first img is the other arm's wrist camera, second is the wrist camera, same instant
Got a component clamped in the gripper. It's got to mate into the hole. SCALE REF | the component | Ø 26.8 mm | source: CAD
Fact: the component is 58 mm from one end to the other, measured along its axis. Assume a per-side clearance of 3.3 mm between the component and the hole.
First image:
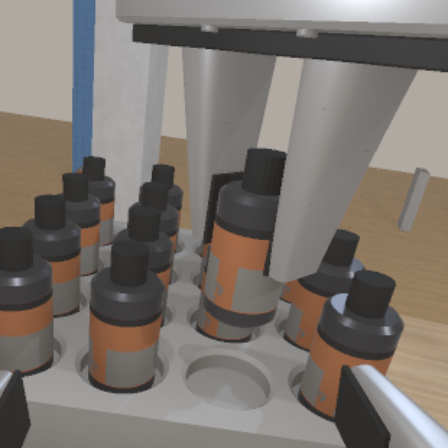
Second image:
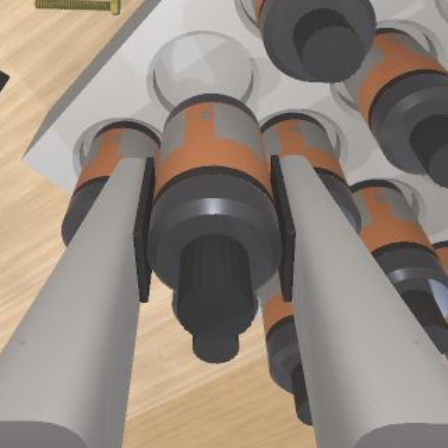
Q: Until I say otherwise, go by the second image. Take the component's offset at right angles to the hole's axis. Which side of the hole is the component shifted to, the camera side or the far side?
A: The far side, 1 mm.
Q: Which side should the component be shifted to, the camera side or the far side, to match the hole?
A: The camera side, 1 mm.
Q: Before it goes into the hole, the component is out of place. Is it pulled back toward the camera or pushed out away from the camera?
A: Pushed out
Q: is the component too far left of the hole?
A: no
